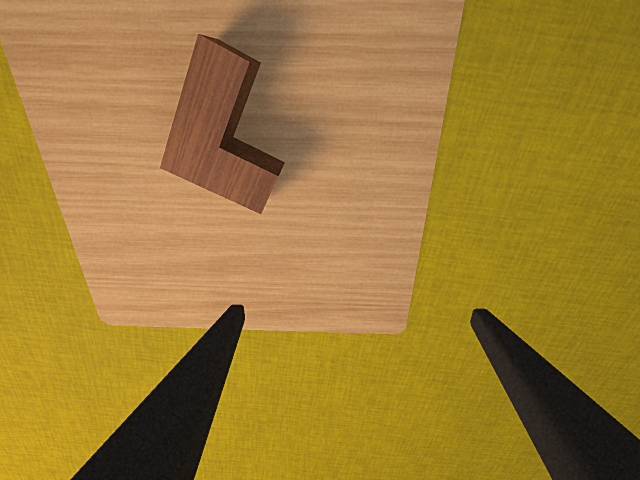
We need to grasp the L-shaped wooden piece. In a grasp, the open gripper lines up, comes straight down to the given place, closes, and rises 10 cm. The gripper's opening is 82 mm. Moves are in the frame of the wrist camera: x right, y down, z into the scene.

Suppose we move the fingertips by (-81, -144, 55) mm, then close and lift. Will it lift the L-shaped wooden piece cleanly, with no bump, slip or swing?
No.

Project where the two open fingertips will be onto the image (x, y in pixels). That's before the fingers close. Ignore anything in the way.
(113, 17) and (268, 17)

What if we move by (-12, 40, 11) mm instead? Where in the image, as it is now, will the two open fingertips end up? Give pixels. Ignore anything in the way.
(220, 406) and (428, 410)

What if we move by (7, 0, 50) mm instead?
(280, 291) and (440, 293)

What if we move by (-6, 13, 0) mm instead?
(228, 347) and (455, 352)

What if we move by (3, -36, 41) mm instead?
(270, 220) and (439, 222)

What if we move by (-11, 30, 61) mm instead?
(249, 343) and (400, 346)

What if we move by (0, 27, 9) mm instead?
(249, 377) and (460, 381)

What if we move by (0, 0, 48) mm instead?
(265, 291) and (428, 294)

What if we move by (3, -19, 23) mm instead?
(264, 258) and (455, 260)
